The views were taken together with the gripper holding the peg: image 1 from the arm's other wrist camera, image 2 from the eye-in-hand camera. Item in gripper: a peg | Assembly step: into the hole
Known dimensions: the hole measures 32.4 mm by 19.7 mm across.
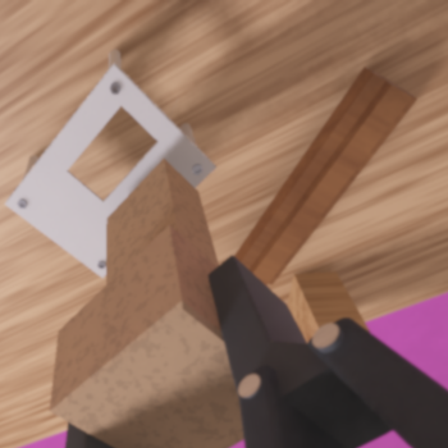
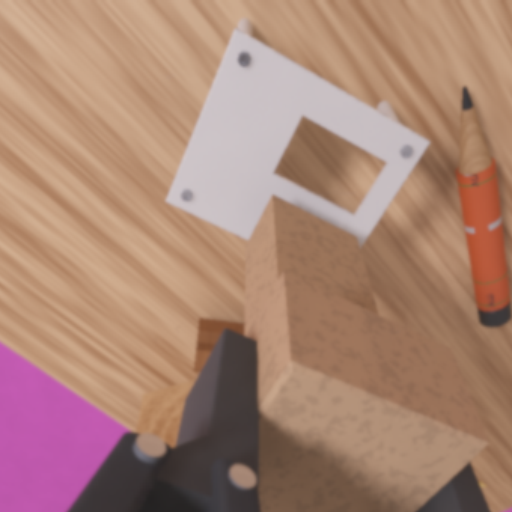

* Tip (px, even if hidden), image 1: (151, 203)
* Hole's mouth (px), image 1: (111, 156)
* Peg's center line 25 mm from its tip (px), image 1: (155, 235)
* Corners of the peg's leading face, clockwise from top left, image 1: (163, 161), (193, 190), (140, 241), (110, 216)
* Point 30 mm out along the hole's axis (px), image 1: (112, 189)
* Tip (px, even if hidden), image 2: (300, 239)
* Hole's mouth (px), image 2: (330, 168)
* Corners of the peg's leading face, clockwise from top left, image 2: (273, 197), (351, 236), (325, 277), (250, 242)
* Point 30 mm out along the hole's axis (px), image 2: (339, 206)
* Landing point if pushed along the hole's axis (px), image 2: (298, 224)
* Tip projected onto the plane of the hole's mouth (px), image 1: (149, 190)
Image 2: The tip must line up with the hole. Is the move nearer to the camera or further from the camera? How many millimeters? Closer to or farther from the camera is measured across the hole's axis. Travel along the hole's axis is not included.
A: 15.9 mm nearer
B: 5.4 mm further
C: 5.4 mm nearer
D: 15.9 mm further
A
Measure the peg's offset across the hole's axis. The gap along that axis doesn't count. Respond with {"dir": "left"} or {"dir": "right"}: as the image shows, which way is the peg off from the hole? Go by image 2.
{"dir": "left"}
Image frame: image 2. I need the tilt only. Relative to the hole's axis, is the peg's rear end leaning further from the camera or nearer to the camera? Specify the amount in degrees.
0°
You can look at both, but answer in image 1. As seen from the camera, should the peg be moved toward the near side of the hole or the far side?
near
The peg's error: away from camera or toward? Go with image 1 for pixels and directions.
Away from the camera.
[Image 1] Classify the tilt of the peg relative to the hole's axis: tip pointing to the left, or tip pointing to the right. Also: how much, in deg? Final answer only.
0°
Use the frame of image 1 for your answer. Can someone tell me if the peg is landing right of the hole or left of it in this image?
It's landing right of it.
